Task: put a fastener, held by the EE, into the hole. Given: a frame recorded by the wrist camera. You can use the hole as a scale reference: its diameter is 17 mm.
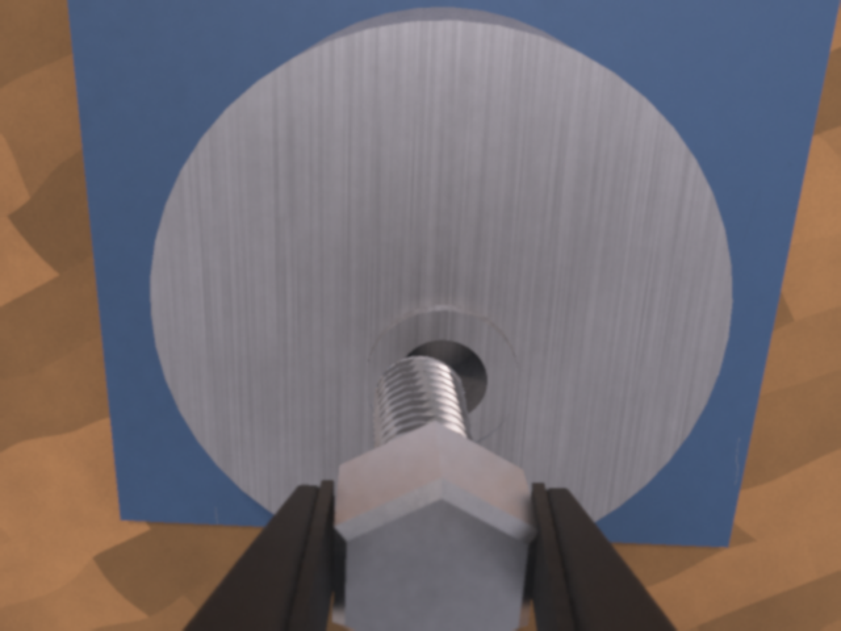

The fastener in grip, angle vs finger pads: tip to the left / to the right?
left
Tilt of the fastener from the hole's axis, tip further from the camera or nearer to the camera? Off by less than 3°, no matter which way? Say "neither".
neither
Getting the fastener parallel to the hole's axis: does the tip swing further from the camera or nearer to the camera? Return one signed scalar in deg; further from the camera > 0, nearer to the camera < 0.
0
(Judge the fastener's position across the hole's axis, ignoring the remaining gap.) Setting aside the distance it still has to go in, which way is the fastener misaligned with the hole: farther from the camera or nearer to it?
Nearer
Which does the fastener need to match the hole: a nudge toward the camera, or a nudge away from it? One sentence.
It needs a nudge away from the camera.
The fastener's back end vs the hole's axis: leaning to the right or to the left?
right
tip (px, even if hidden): [418, 395]
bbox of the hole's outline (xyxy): [397, 340, 487, 421]
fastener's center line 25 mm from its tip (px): [425, 471]
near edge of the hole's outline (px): [443, 340]
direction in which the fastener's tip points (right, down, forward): [-0.04, -0.37, 0.93]
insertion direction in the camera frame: [0.02, -0.37, 0.93]
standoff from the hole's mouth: 9.8 mm
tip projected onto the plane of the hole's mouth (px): [419, 371]
